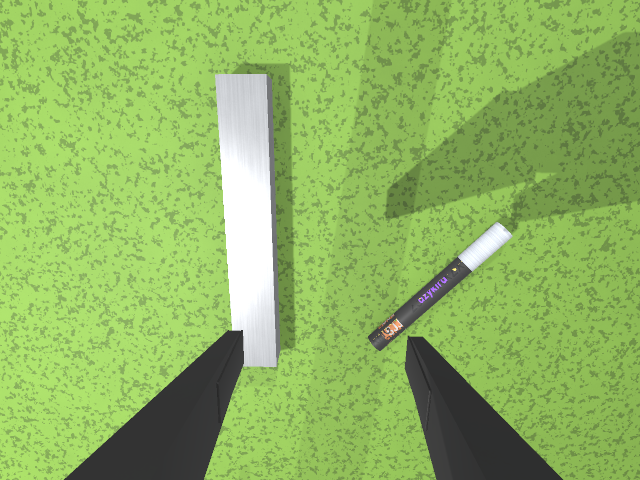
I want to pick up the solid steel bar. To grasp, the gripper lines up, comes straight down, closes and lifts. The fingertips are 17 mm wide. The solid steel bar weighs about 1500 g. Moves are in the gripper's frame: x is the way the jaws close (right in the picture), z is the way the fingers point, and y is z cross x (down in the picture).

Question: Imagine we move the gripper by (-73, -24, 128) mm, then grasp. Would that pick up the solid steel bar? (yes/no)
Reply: yes
